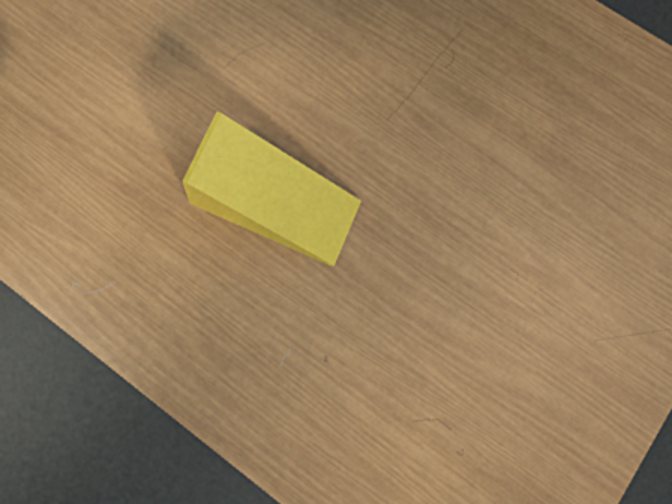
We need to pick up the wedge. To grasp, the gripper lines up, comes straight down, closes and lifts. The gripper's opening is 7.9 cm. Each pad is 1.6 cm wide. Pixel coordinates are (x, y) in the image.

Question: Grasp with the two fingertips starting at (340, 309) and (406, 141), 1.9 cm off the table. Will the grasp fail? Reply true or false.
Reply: true
